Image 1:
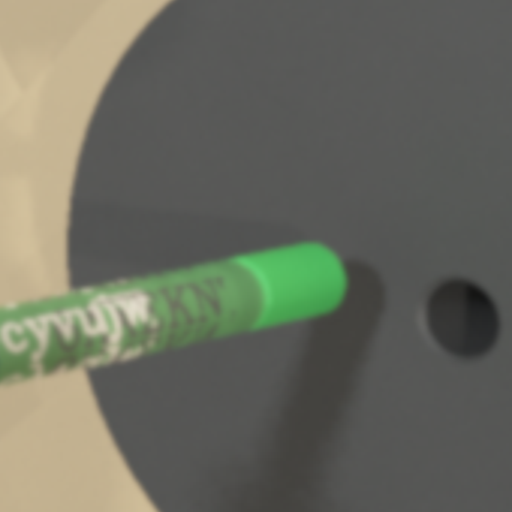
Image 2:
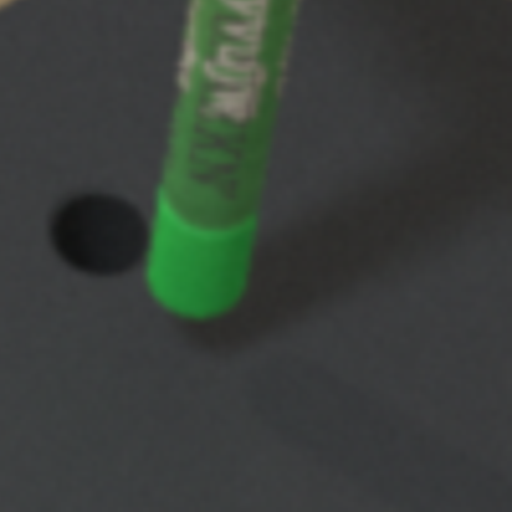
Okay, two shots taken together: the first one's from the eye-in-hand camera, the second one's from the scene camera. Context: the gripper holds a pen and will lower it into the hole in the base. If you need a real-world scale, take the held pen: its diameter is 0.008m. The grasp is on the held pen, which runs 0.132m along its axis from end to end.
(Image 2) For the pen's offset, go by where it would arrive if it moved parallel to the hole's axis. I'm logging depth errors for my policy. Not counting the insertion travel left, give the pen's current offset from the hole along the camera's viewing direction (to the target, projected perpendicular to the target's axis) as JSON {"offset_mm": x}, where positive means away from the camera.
{"offset_mm": -8.3}
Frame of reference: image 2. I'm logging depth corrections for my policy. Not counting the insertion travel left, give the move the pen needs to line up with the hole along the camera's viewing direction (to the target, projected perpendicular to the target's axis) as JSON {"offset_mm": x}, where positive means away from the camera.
{"offset_mm": 8.3}
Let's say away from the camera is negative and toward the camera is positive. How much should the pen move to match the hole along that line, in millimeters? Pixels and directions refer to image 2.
-8.3 mm
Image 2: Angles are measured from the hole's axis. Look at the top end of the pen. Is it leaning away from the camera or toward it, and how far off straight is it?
Away from the camera, 1.7 degrees
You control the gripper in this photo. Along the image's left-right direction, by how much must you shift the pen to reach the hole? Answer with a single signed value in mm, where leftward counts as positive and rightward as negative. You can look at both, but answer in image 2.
+8.7 mm
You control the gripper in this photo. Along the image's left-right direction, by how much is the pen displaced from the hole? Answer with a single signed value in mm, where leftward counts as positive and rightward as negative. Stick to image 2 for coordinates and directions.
-8.7 mm
